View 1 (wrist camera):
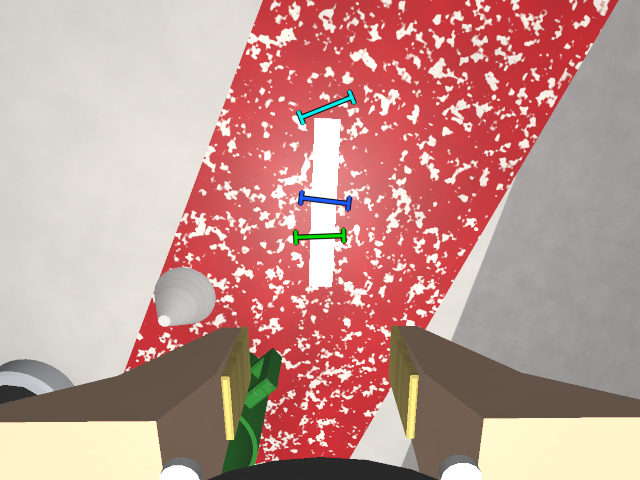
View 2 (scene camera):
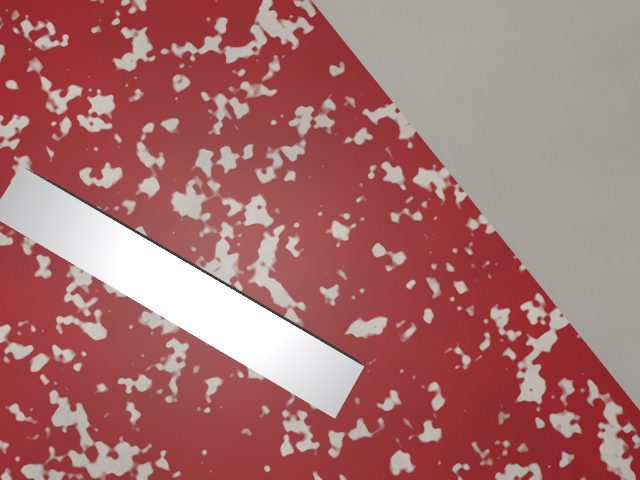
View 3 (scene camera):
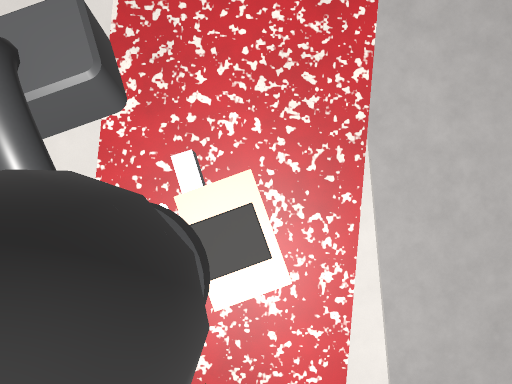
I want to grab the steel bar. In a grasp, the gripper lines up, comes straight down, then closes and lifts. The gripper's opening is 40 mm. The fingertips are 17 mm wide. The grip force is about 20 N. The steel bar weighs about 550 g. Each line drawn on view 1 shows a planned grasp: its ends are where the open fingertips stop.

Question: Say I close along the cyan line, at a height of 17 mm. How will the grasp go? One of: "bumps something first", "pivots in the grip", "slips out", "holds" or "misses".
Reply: slips out
